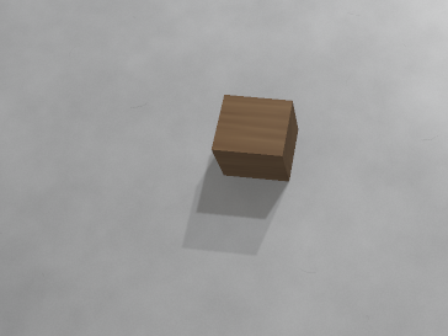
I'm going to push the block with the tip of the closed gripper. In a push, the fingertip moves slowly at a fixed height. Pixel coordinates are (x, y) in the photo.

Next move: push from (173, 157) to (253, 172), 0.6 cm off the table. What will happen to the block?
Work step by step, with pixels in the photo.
In the photo, it goes mostly right.
The center of mass is at (257, 138). Projected to the push's height, it's at (260, 147).
The push's line passes below the center of mass.
Pushing right, below the center of mass, turns it counterclockwise.
Answer: It slides, and turns counterclockwise by about 45° (seen from above).
